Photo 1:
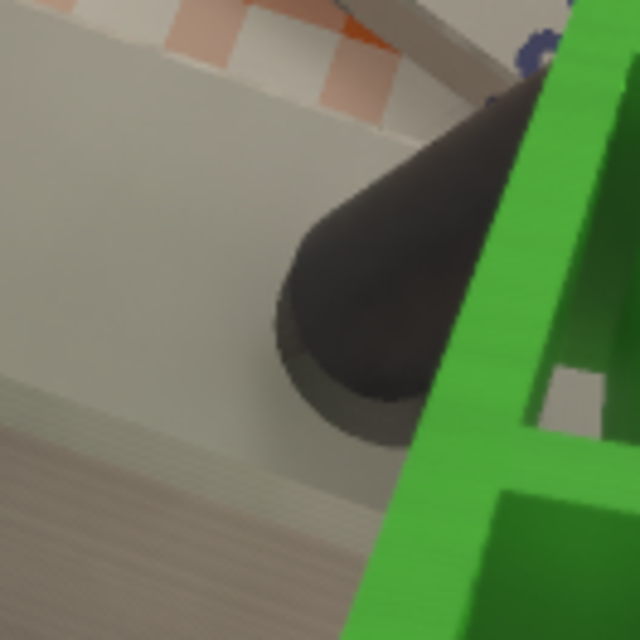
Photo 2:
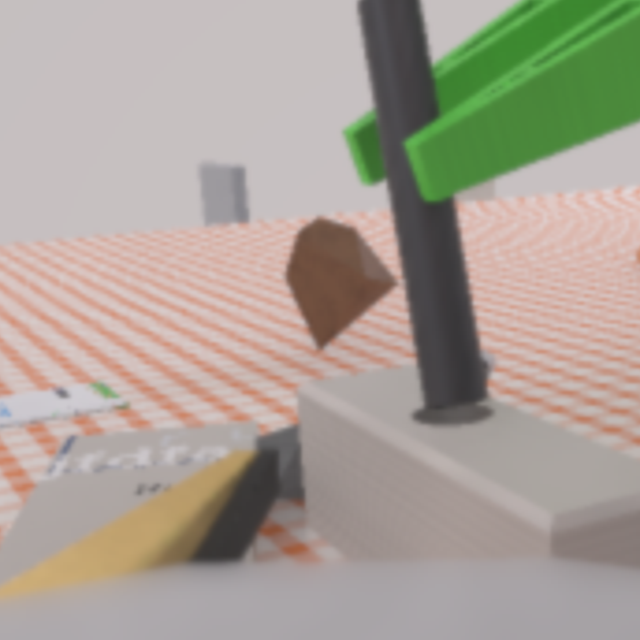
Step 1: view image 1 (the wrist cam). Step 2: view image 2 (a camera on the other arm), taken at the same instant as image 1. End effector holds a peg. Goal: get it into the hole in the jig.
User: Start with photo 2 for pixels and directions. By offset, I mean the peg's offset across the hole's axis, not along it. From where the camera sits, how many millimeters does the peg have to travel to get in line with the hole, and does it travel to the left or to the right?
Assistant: 1 mm, to the left
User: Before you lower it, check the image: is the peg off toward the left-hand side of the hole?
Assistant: No
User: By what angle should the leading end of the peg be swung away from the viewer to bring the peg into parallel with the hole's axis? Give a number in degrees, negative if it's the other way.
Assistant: +19.1
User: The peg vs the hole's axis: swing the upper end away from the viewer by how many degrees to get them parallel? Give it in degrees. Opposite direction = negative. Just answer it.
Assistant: -19.1
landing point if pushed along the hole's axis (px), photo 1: [370, 320]
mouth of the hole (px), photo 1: [400, 330]
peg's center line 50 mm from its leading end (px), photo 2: [411, 134]
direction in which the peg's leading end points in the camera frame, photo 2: [0.17, 0.98, -0.06]
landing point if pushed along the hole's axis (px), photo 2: [457, 416]
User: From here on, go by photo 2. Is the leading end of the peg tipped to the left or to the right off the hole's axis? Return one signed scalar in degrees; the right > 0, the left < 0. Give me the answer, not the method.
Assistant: +7.1
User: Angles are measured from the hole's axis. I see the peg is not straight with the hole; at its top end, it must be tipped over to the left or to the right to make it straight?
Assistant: It must be tipped to the right.
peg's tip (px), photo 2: [457, 404]
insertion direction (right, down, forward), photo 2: [0.03, 0.96, 0.27]
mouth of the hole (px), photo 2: [452, 413]
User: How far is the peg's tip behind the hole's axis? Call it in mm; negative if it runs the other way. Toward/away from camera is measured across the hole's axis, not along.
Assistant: -2
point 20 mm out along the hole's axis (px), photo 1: [480, 148]
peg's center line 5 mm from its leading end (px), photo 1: [422, 273]
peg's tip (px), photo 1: [378, 301]
